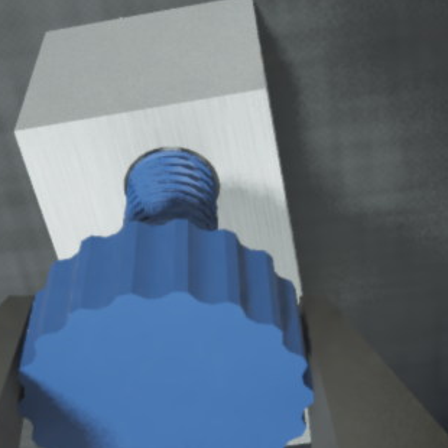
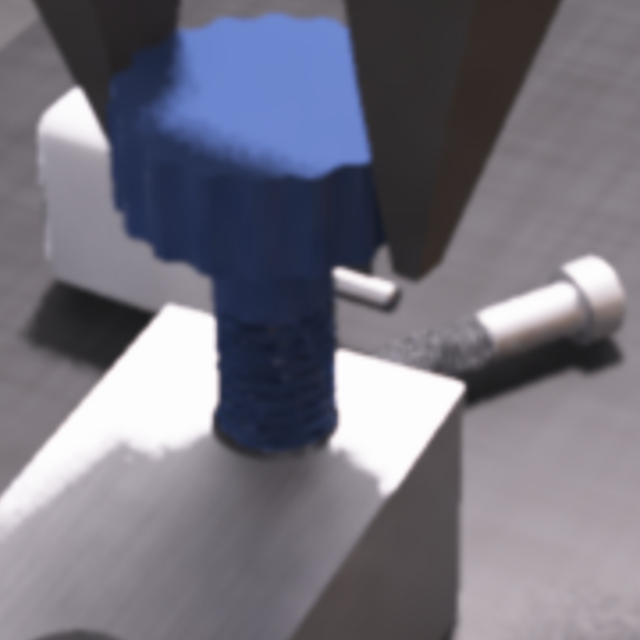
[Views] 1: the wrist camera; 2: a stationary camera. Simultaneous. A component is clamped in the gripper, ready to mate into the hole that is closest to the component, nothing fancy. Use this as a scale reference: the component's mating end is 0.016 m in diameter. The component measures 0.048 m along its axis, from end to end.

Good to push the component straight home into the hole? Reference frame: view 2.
Yes. It's lined up and straight, so guide it straight in.
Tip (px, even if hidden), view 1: (171, 185)
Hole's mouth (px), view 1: (171, 187)
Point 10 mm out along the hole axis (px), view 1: (170, 222)
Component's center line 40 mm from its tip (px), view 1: (166, 355)
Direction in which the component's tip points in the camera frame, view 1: [0.00, -0.52, 0.86]
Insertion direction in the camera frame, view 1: [0.00, -0.51, 0.86]
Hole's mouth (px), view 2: (275, 418)
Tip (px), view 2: (277, 415)
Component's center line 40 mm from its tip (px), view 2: (269, 152)
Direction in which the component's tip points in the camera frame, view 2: [0.05, 0.84, 0.54]
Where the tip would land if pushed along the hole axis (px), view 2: (277, 416)
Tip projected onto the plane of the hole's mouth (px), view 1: (171, 185)
